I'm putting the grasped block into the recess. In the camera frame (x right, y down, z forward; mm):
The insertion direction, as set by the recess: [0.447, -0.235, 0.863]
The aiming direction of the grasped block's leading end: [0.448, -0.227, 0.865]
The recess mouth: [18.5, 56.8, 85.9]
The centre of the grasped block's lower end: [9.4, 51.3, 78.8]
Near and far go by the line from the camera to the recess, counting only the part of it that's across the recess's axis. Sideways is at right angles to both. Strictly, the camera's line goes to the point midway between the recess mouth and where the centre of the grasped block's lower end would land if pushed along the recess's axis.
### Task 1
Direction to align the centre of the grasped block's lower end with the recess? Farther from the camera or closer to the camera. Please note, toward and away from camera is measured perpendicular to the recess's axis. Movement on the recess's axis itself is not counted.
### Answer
farther
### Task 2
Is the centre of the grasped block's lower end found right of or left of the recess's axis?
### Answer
left
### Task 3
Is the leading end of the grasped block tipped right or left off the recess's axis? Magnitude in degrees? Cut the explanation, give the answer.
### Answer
0°
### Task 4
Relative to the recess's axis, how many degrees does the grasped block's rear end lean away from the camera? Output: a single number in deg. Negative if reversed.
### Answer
0
